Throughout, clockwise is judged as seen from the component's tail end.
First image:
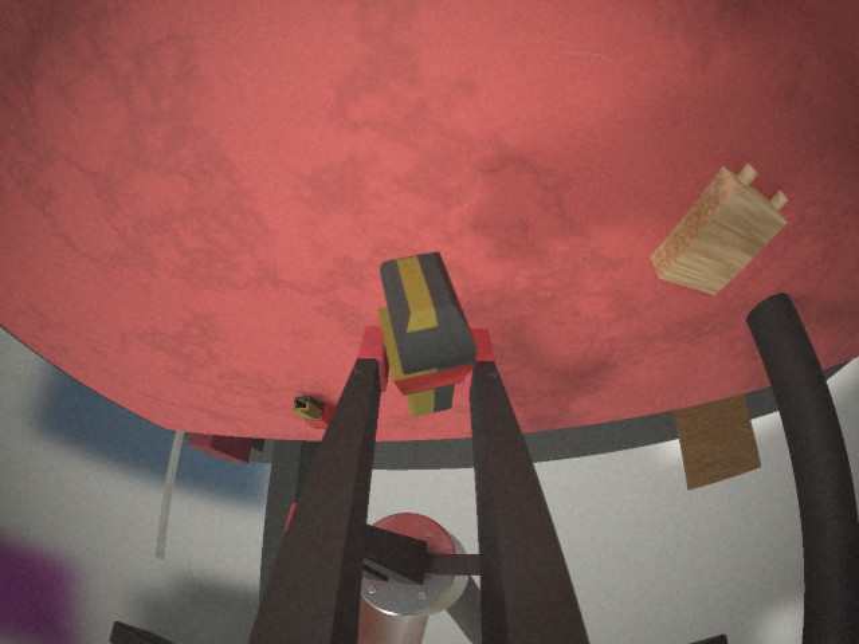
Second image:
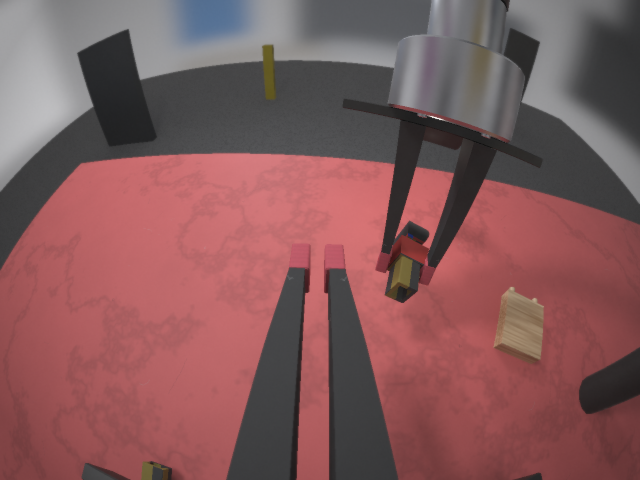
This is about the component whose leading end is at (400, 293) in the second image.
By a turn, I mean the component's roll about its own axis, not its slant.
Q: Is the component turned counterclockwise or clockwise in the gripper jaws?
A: counterclockwise
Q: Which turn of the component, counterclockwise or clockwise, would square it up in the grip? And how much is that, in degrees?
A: clockwise, 15°
